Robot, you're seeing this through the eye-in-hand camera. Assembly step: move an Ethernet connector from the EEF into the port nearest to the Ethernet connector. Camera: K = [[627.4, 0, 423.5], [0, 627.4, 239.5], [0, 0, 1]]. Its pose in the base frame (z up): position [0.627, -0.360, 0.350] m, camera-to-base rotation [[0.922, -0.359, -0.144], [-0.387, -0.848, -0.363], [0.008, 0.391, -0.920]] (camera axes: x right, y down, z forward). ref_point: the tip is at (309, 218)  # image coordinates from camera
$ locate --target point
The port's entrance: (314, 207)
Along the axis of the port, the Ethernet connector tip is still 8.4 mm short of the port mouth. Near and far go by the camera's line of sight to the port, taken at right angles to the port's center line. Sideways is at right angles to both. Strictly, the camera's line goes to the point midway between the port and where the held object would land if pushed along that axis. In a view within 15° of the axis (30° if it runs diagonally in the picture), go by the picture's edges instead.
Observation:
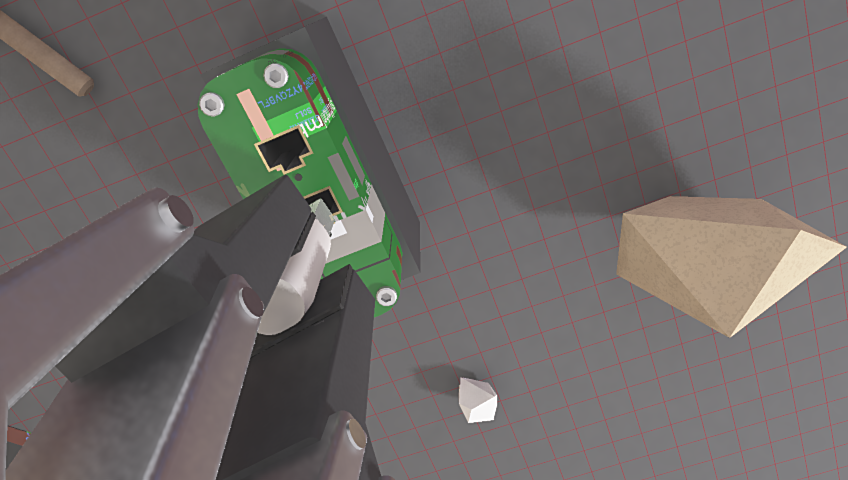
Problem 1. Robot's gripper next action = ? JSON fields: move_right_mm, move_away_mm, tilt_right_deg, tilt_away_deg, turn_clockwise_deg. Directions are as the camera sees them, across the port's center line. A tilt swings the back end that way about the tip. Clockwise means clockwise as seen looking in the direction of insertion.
{"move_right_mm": 0.0, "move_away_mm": 0.0, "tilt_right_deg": 0, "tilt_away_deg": 0, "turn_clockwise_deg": 8}
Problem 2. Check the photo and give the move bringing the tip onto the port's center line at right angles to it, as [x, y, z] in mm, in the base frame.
[-0.1, 0.0, 0.0]
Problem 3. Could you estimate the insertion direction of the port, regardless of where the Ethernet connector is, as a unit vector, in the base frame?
[0.00, 0.00, -1.00]
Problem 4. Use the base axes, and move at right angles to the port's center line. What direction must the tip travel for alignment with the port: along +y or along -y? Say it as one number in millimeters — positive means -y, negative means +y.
0.0
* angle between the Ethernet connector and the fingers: 0°
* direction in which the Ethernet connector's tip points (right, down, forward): [-0.01, -0.39, 0.92]
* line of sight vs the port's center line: 22°
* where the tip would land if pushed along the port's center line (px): (314, 207)
